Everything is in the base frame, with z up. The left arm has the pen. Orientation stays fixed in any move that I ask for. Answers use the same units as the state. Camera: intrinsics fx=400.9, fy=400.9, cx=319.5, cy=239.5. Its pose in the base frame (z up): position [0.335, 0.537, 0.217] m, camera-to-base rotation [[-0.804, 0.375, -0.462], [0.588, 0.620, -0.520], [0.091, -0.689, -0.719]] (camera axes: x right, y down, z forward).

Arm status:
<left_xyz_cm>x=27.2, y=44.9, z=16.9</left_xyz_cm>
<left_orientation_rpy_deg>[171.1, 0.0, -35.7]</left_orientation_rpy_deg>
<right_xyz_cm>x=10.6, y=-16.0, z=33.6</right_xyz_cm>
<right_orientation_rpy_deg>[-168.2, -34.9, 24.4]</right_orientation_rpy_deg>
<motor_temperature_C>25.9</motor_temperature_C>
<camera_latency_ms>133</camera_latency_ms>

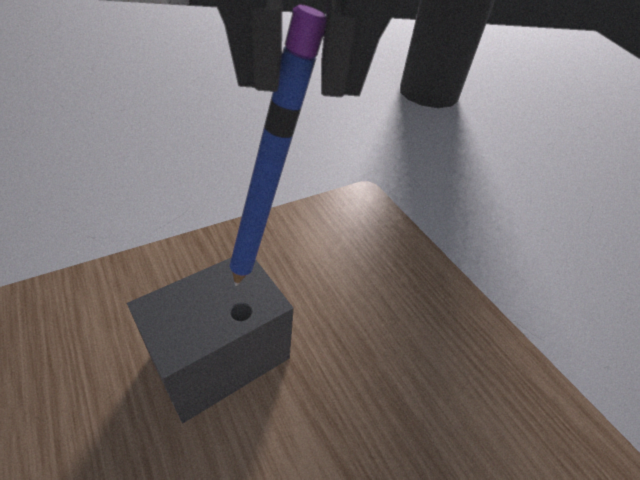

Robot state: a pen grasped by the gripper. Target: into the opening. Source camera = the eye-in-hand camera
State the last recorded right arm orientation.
[-168.2, -34.9, 24.4]
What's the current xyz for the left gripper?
x=27.2, y=44.9, z=16.9
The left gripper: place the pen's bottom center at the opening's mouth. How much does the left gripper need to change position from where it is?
x=-0.3, y=-0.5, z=-2.9
